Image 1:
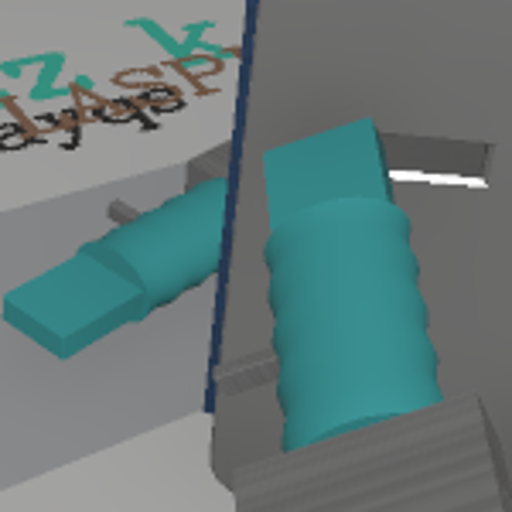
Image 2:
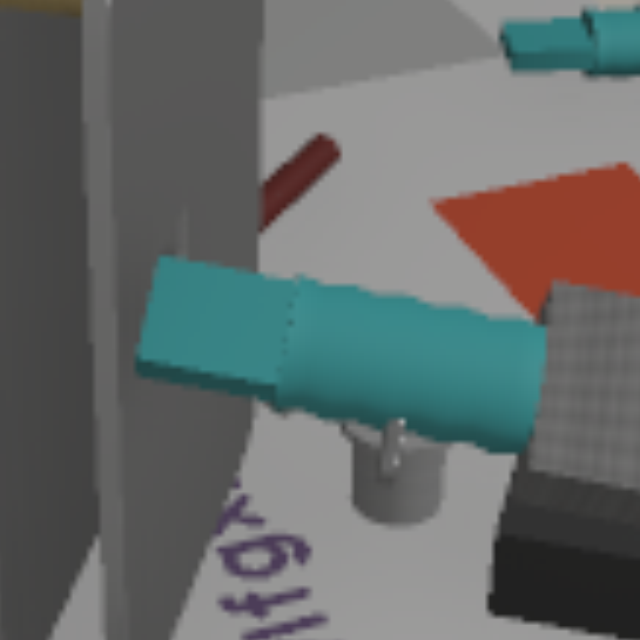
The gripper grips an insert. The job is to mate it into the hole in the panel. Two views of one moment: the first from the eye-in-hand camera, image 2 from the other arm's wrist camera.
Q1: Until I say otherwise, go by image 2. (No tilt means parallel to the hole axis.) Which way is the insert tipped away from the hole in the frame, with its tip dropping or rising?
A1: rising
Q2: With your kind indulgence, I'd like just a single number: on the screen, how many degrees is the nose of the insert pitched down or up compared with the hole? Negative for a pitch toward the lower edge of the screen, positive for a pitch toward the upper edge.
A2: +3°
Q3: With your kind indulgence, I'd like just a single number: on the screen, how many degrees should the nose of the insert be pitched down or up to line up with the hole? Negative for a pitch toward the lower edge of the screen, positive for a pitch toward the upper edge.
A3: -3°
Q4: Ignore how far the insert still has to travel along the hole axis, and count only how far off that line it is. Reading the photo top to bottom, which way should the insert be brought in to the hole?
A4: Toward the top
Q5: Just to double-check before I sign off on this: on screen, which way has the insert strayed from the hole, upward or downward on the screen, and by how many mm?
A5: Downward, 7 mm
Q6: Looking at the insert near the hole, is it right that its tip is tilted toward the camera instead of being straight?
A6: Yes
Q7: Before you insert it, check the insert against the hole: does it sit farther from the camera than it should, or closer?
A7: Closer
